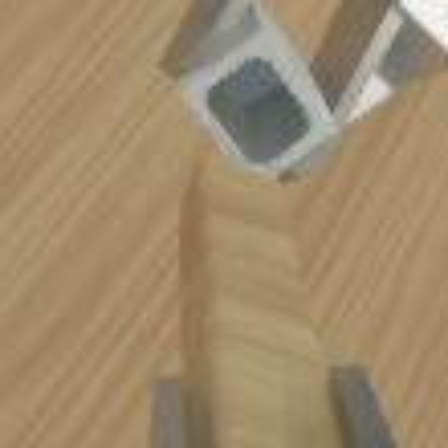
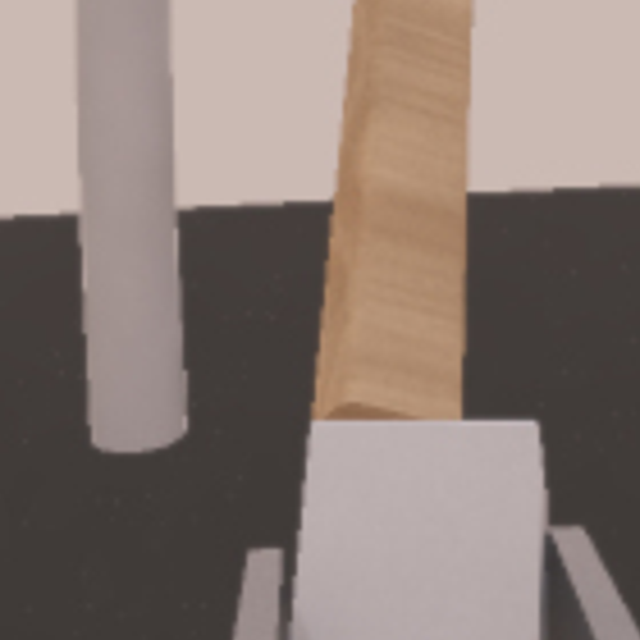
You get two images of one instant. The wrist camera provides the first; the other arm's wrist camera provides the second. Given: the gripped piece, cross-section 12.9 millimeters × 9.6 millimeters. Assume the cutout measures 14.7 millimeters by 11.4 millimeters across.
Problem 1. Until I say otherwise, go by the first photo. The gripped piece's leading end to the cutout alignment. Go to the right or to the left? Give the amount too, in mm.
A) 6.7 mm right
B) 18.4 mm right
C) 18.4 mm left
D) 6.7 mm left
A
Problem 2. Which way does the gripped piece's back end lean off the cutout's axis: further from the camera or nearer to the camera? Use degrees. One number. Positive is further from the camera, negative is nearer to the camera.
0
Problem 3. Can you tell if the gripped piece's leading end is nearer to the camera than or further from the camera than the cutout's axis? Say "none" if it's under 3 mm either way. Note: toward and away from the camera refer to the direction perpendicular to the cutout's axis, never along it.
further
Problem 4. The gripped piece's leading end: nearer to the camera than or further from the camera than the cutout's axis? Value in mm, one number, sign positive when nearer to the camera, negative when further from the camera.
-9.8
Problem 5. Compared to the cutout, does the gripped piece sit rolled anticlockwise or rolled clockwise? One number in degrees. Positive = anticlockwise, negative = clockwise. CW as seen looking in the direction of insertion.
33
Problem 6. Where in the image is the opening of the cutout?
(258, 112)
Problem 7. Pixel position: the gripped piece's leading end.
(228, 197)
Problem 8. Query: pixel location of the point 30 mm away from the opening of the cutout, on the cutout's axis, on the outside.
(274, 175)
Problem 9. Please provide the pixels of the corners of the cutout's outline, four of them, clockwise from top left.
(198, 96), (259, 50), (317, 127), (256, 173)
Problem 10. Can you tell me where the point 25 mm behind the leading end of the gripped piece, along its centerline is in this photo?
(237, 264)
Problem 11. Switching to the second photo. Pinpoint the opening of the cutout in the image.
(433, 454)
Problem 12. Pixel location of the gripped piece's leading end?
(385, 430)
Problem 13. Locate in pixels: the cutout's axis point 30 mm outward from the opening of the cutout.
(444, 161)
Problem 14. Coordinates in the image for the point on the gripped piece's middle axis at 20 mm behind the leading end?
(397, 245)
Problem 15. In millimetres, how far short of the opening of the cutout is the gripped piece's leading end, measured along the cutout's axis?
6.1 mm
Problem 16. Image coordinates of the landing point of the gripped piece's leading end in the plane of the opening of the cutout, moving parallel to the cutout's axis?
(381, 494)
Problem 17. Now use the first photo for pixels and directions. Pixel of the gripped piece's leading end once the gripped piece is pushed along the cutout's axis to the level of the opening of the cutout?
(226, 184)
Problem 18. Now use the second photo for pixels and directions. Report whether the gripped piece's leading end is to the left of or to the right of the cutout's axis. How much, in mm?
4.5 mm left
